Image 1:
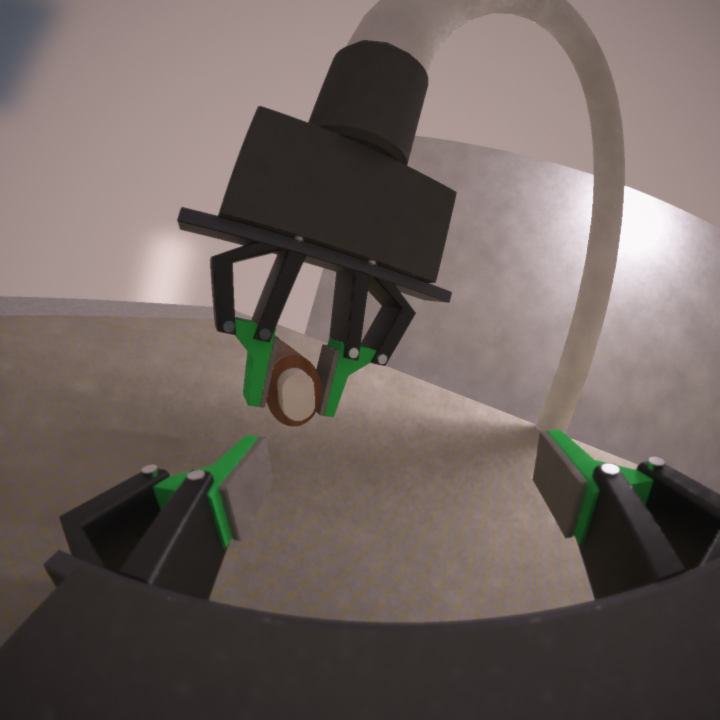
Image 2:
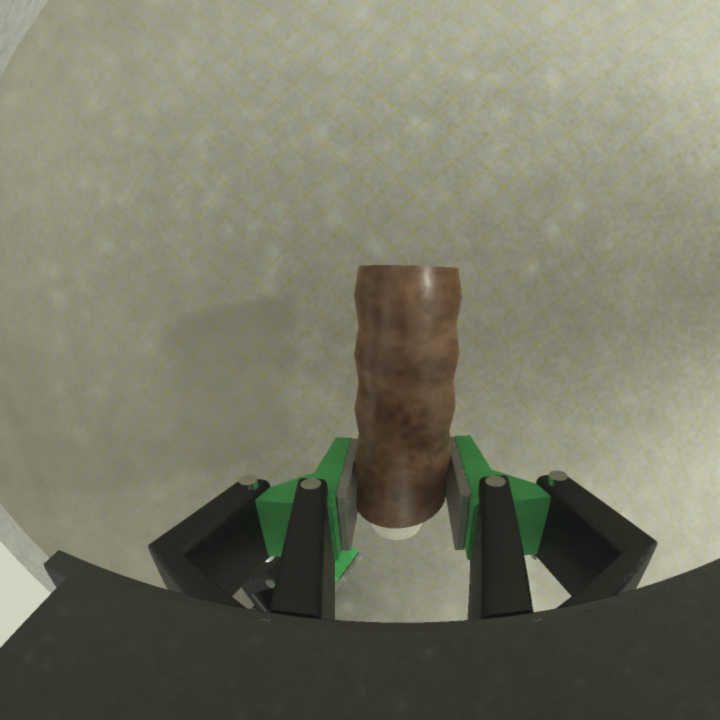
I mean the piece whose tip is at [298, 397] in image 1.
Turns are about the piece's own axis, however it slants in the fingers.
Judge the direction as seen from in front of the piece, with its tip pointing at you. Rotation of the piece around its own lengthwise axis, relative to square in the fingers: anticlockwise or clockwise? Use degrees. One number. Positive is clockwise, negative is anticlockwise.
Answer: -17
